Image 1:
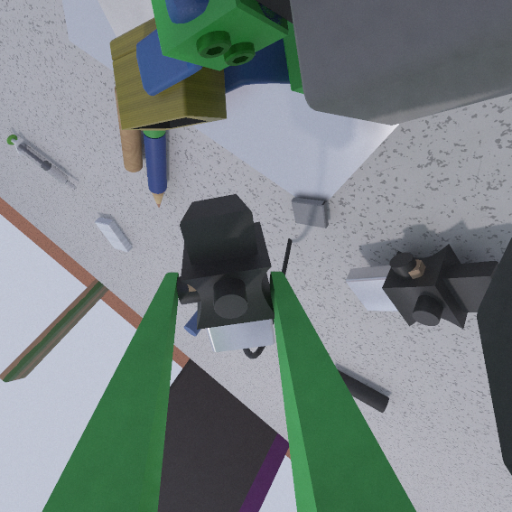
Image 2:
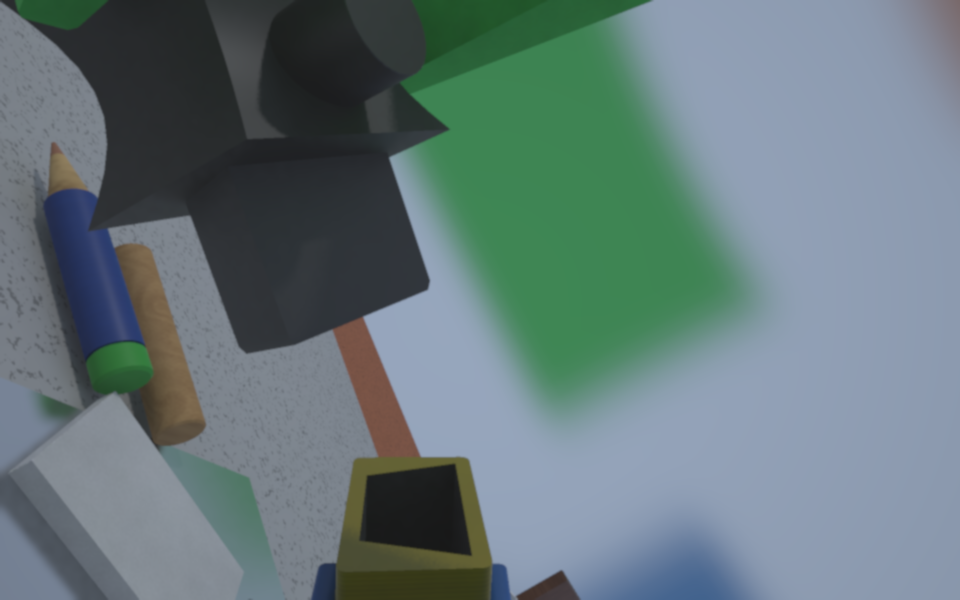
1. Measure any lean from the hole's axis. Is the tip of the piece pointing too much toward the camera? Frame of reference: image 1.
Yes

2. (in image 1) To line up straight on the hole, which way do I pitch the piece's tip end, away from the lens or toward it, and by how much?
Away from the lens, 20°

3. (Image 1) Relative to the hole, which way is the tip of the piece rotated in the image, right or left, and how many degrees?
Left, 8 degrees

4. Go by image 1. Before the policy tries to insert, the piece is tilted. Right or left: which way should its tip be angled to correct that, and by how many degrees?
Right, 8 degrees

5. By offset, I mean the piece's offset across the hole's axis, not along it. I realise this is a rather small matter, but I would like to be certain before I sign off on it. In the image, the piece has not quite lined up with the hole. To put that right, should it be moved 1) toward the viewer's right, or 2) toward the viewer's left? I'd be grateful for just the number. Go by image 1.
2

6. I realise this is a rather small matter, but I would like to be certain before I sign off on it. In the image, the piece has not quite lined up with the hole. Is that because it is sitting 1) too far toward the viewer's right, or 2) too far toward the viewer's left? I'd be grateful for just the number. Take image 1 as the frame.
1

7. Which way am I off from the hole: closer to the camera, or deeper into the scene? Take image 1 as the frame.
Deeper into the scene.

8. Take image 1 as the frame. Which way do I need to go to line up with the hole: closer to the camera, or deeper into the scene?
Closer to the camera.
